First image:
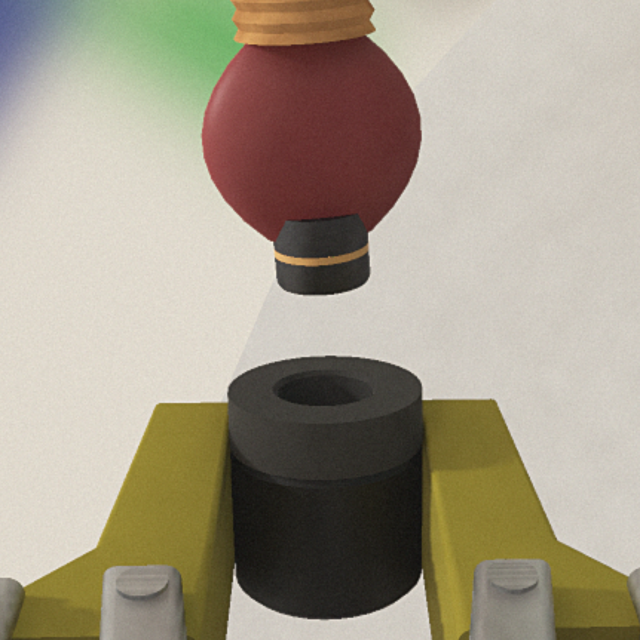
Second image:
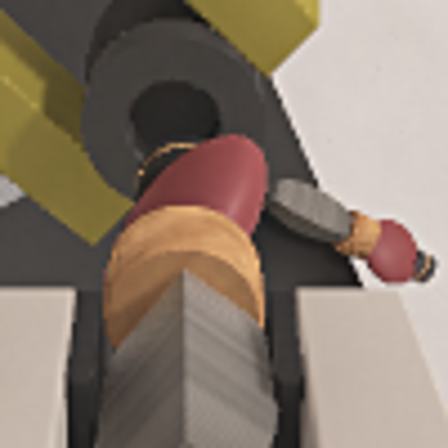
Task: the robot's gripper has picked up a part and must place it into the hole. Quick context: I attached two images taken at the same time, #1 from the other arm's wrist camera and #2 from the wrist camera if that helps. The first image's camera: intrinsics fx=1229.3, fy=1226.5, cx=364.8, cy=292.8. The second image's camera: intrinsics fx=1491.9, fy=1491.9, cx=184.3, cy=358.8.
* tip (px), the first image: (323, 280)
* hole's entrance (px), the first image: (325, 387)
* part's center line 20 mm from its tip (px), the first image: (310, 105)
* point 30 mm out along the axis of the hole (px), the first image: (319, 126)
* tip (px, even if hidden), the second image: (183, 178)
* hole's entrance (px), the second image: (173, 126)
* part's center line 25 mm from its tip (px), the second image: (183, 266)
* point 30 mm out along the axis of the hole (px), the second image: (175, 241)
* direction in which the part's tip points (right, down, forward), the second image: [0.00, -0.46, 0.89]
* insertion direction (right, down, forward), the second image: [-0.01, -0.53, 0.85]
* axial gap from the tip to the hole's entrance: 12 mm
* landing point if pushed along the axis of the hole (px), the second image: (182, 135)
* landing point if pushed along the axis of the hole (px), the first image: (326, 382)

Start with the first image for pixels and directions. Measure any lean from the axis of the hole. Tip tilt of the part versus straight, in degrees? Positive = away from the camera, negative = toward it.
+4°

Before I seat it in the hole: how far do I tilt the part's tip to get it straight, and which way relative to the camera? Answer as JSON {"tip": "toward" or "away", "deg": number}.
{"tip": "toward", "deg": 4}

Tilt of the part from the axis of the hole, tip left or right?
right

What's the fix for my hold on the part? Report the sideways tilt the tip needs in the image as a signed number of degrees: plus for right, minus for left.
-3°

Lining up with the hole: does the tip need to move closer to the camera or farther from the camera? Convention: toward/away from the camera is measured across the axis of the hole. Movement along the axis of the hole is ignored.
closer

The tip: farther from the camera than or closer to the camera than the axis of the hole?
farther

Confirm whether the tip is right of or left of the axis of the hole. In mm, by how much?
0 mm
